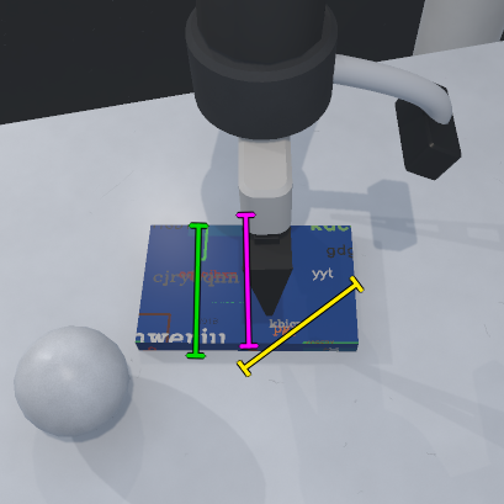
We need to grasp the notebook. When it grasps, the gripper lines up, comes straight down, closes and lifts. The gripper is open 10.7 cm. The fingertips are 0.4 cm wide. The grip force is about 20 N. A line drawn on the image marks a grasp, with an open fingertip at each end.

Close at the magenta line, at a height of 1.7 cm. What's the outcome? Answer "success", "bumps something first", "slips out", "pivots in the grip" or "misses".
misses
